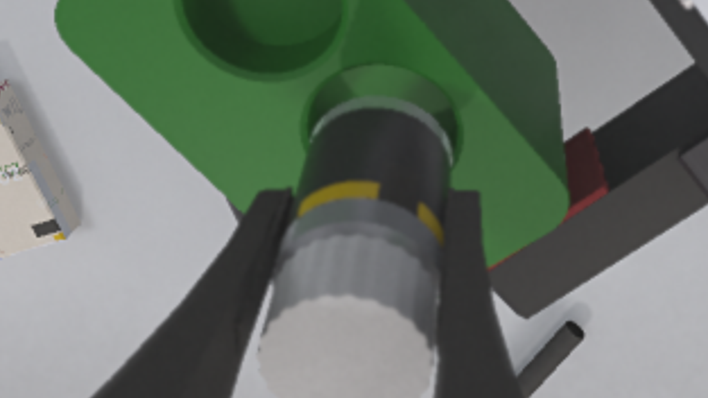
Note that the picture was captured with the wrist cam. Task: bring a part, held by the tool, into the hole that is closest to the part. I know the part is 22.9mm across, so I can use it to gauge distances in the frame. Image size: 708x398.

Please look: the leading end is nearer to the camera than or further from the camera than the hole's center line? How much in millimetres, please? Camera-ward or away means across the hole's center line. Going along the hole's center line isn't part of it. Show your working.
Leading end at x=381, y=151, hole at x=381, y=134
Gap along the axis ≈ 8.9 mm
Pushed straight in, it lands at x=386, y=122
Its miss has a component of 12.2 px nearer to the camera
Scale that way ≈ 5.03 px/mm
Offset = 12.2 / 5.03 = 2.4 mm
Answer: nearer, 2.4 mm
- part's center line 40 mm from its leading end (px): x=353, y=315
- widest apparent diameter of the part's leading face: 117 px
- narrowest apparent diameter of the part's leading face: 98 px
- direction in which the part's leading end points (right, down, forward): [0.02, -0.50, 0.87]
